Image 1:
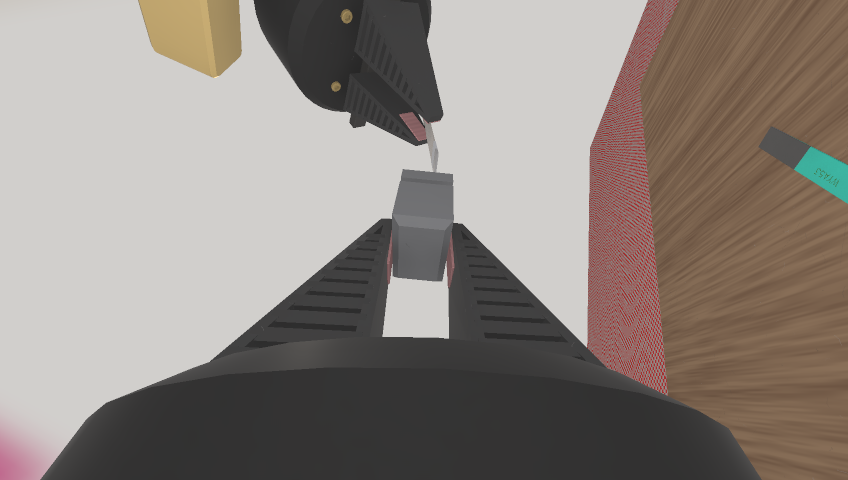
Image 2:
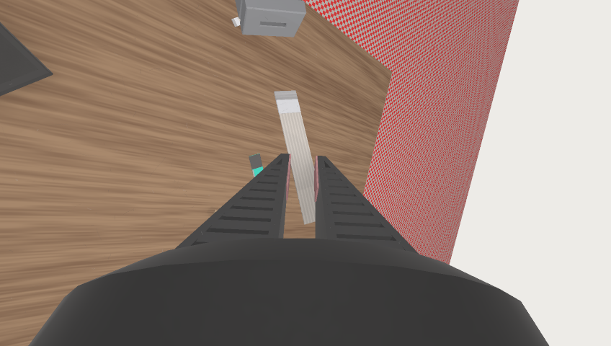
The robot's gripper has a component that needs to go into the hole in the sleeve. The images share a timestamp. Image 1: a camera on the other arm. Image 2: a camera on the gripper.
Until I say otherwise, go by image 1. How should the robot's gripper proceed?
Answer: Swing the component's rear end 9° right, pivoting on its leading end. Move the component 3 mm left. Then push it straight in.
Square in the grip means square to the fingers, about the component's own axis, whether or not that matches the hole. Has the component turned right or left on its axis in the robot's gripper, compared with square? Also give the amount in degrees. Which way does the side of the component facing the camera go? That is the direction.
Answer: 17° left
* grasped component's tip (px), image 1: x=436, y=164
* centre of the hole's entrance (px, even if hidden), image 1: x=425, y=203
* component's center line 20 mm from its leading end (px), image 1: x=430, y=140
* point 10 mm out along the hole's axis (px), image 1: x=426, y=186
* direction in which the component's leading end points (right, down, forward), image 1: [0.09, 0.71, -0.70]
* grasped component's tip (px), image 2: x=284, y=91
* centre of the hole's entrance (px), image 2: x=273, y=24
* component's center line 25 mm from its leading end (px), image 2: x=298, y=146
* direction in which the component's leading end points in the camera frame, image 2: [-0.23, -0.97, 0.11]
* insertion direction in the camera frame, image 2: [-0.20, -0.98, -0.05]
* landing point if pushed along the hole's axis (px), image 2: x=272, y=29
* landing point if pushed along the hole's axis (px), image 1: x=433, y=204
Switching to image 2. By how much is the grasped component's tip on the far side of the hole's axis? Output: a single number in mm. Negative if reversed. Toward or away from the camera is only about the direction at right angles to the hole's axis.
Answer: 3
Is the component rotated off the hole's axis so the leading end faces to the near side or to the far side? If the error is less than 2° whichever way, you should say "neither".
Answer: far side
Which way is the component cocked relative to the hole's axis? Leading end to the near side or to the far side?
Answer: far side
